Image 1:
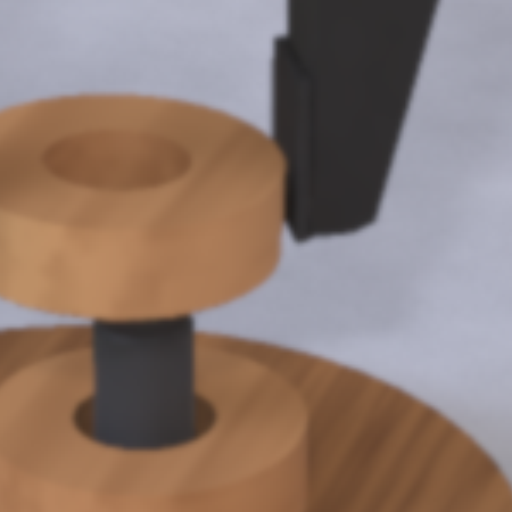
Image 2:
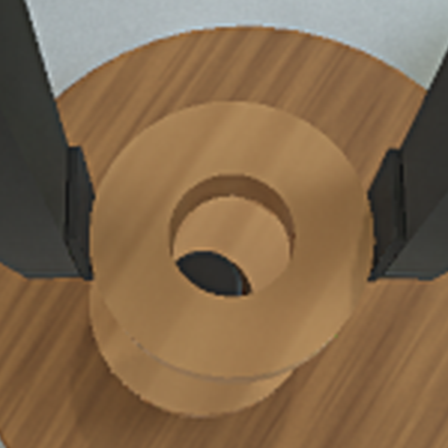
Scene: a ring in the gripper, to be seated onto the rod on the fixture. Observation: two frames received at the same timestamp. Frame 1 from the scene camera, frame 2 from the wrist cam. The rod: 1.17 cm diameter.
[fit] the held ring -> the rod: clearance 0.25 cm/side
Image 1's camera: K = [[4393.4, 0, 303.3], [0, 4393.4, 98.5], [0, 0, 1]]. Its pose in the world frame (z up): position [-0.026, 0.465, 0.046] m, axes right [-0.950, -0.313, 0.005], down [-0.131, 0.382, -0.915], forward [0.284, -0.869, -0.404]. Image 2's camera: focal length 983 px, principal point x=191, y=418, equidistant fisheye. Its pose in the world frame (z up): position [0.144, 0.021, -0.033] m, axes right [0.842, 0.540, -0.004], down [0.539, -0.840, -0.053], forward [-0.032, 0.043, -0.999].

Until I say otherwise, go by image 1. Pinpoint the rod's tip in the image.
x=143, y=317

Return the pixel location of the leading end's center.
x=114, y=247

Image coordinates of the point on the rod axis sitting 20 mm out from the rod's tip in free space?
x=141, y=158

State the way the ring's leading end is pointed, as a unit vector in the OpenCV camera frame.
[-0.04, 0.92, 0.39]

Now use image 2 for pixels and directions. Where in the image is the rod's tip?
x=203, y=286

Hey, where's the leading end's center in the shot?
x=231, y=252

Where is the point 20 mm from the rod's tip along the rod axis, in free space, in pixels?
x=205, y=258

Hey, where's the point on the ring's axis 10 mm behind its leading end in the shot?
x=231, y=236

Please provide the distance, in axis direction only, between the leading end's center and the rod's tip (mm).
10.6 mm

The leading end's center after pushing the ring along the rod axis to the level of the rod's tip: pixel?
x=229, y=267

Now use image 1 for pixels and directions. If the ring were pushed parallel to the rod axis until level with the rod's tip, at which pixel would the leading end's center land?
x=115, y=332

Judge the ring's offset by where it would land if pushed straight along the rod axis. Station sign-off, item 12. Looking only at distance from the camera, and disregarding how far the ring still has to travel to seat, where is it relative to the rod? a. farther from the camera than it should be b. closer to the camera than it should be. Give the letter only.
b

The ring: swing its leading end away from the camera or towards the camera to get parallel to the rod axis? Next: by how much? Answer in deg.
away, 1°
